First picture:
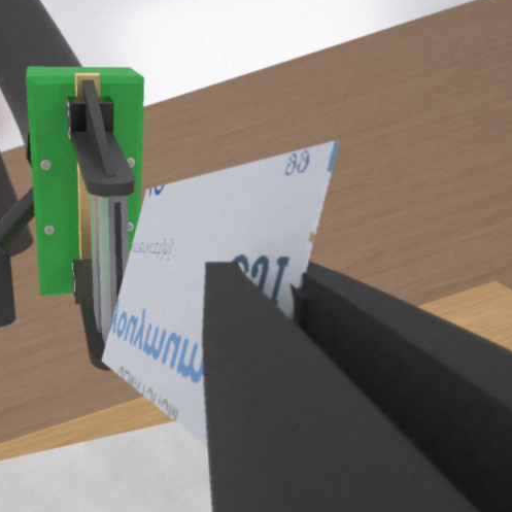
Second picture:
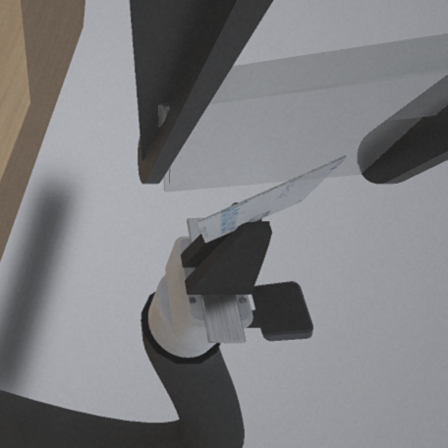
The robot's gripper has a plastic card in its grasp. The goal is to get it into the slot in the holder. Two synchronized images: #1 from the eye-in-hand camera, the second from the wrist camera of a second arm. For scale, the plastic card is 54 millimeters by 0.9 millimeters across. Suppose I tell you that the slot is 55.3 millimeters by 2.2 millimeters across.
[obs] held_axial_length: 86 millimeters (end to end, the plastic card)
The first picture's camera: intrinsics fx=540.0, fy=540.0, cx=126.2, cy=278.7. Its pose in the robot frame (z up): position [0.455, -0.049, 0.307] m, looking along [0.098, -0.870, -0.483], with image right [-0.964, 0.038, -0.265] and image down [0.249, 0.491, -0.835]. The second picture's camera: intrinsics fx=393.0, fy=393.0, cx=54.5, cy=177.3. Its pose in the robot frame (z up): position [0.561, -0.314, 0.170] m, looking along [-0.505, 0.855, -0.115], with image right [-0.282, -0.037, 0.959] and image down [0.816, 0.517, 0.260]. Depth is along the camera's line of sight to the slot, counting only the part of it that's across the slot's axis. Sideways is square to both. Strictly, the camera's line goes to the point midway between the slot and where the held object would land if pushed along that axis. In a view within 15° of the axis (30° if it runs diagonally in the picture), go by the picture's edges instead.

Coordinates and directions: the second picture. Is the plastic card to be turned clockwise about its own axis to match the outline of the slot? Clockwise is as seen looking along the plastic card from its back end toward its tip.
no
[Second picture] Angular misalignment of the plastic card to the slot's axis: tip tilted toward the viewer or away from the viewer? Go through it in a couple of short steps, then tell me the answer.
Tip at [268, 190]
50 mm back along its center line: [256, 212]
If it were straight, that would be at [243, 230]
The difference has a component of 21.7 px away from the viewer
At about 1.99 px/mm, that's 21.7 / 1.99 = 10.9 mm
Its back end leans asin(10.9 / 50) = 13° that way, so its tip points toward the viewer
Final answer: toward
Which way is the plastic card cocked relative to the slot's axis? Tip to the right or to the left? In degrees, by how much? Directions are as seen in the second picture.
left, 1°
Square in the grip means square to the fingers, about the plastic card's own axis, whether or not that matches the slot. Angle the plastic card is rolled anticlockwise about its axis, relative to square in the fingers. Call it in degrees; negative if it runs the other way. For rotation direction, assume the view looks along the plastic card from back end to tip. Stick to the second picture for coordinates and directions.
-16
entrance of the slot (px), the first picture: [119, 285]
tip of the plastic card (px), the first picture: [125, 275]
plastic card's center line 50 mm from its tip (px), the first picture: [194, 289]
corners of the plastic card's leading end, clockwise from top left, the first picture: [145, 193], [147, 194], [105, 356], [102, 356]
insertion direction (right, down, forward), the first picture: [-0.15, -0.23, 0.96]
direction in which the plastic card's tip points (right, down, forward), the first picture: [-0.30, -0.07, 0.95]
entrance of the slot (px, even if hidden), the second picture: [255, 175]
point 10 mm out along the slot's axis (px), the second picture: [249, 186]
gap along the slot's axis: 14.9 mm
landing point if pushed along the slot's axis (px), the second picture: [279, 173]
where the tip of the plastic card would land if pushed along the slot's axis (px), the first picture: [118, 265]
